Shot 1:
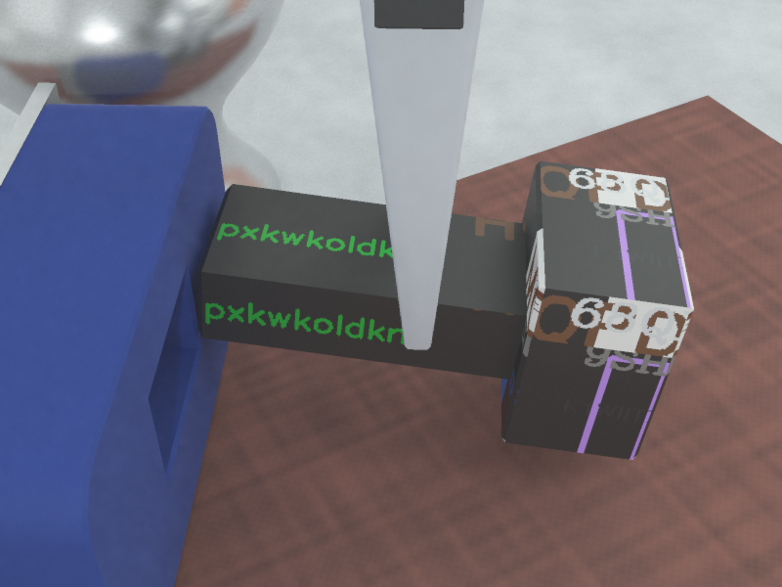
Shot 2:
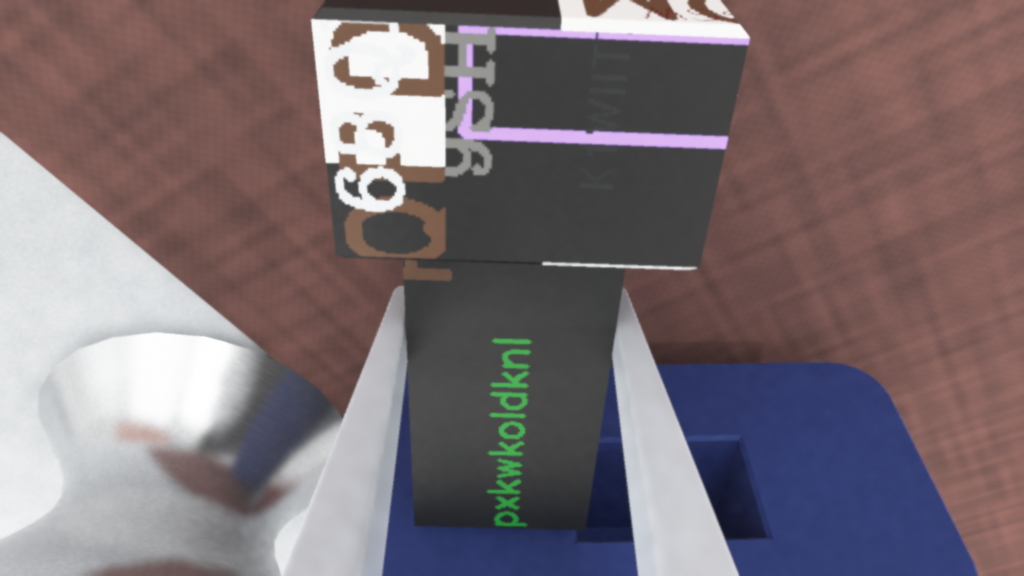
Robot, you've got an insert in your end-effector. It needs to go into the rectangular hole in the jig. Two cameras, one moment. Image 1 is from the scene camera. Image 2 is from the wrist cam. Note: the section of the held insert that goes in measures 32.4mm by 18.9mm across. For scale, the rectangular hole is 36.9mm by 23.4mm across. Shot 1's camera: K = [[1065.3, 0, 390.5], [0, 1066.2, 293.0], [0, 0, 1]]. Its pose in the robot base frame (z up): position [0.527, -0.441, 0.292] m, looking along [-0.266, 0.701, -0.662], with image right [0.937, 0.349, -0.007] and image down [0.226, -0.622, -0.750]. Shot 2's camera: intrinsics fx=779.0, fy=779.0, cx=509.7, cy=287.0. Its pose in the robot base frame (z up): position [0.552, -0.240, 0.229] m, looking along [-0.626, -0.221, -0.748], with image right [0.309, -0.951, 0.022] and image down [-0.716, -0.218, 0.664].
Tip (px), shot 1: [212, 258]
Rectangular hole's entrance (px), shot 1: [177, 370]
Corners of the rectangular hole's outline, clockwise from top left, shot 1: [187, 267], [201, 348], [168, 479], [149, 398]
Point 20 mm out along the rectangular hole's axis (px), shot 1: [276, 373]
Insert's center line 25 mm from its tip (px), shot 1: [322, 273]
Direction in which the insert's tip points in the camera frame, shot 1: [-0.99, -0.13, 0.00]
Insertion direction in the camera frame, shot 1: [-1.00, -0.02, 0.04]
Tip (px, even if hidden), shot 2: [500, 493]
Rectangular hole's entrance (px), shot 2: [662, 485]
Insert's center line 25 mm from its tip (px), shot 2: [505, 401]
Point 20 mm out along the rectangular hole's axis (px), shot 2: [676, 424]
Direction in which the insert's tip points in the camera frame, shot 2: [-0.04, 0.82, 0.58]
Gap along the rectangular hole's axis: 1.7 mm
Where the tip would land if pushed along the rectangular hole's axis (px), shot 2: [500, 497]
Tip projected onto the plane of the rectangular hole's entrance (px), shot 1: [204, 257]

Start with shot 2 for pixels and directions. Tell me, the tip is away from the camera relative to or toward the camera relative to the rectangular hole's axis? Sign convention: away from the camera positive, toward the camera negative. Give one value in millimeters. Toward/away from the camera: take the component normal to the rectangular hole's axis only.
-8.1

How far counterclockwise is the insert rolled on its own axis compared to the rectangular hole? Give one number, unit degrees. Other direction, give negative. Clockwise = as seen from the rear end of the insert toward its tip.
-1

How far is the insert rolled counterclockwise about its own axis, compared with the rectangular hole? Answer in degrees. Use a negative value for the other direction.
-1

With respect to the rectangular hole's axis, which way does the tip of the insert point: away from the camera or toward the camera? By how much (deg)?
7° toward

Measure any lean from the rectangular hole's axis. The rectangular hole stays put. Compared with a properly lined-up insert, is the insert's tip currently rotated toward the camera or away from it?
The tip is rotated 7° toward the camera.

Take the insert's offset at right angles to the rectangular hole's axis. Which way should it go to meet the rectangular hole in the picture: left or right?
Right

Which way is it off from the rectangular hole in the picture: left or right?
Left

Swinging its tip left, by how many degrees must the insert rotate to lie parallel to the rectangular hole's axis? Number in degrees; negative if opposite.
-1

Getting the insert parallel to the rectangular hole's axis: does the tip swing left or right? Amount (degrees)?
1° right

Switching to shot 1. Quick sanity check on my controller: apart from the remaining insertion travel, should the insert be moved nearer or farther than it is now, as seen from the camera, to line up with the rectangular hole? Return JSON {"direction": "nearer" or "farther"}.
{"direction": "nearer"}

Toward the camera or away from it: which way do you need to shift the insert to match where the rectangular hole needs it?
Toward
